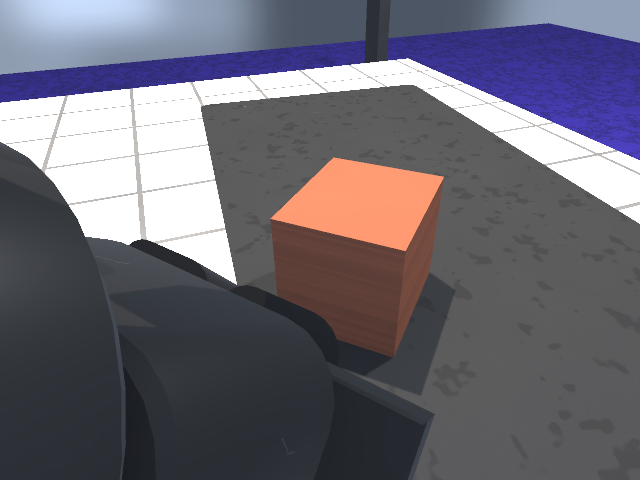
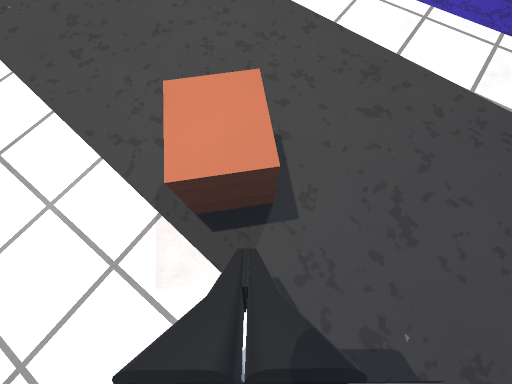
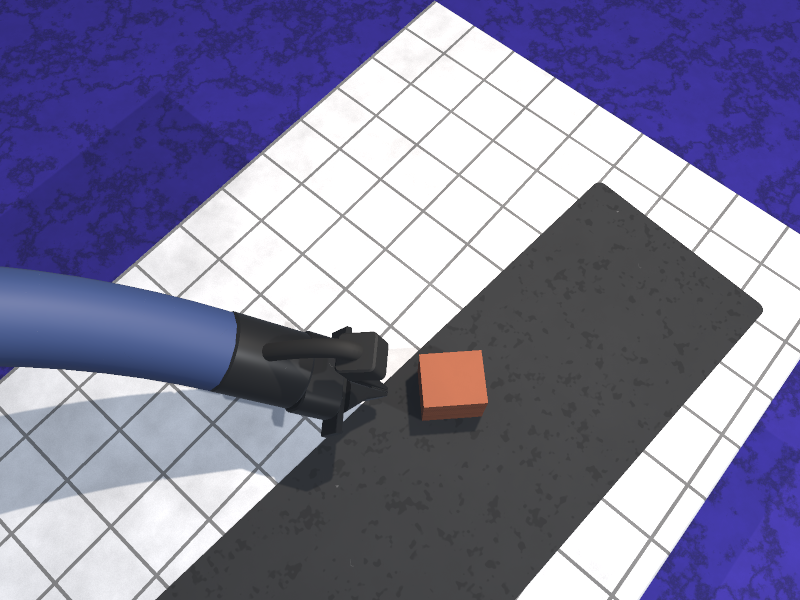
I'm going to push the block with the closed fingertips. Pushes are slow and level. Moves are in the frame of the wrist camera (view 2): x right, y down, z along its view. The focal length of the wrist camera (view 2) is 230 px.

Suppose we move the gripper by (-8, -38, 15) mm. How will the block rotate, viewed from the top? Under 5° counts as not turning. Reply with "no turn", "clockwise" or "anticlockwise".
no turn

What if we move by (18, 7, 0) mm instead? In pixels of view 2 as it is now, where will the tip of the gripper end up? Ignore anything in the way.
(290, 278)

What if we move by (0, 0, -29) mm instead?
(243, 291)
